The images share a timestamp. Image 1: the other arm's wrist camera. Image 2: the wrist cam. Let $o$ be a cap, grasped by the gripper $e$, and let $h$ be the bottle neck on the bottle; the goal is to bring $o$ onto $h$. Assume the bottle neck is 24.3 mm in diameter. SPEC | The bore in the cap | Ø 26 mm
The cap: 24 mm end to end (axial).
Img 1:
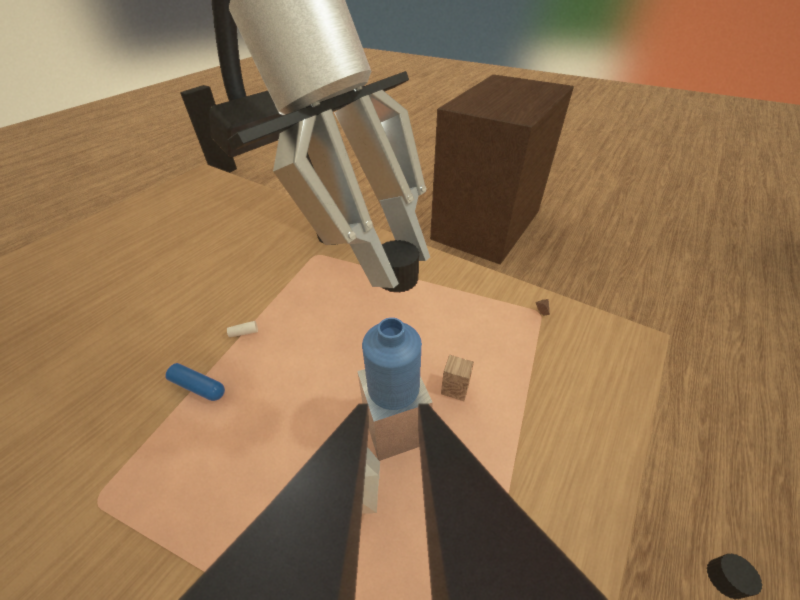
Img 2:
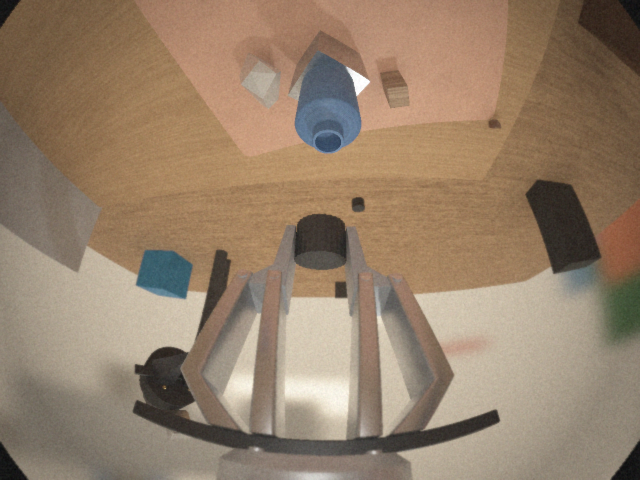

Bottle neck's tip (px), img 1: (391, 327)
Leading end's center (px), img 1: (397, 278)
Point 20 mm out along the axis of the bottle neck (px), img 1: (390, 311)
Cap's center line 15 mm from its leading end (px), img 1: (397, 262)
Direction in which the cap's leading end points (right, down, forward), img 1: [0.02, 0.71, 0.70]
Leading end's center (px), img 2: (321, 226)
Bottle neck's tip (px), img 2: (328, 142)
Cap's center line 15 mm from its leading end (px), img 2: (320, 248)
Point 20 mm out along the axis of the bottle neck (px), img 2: (328, 160)
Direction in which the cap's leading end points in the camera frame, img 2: [0.02, -0.88, 0.47]
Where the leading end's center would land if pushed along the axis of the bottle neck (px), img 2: (322, 153)
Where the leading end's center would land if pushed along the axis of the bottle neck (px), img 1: (398, 336)
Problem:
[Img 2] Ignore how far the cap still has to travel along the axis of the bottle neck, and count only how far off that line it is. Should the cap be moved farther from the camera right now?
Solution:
No
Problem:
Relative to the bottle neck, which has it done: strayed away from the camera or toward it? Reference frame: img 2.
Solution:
away
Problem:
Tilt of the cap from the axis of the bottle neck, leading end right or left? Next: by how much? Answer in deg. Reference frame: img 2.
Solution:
0.0°
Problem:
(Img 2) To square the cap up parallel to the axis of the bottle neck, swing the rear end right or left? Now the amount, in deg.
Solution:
0.0°
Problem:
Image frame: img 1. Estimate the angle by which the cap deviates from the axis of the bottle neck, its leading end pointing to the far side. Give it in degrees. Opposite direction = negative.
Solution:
0.0
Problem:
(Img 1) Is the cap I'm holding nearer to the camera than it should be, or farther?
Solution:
It's nearer than it should be.
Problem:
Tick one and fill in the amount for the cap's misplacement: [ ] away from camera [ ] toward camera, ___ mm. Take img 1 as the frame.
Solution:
Toward camera, 10.7 mm
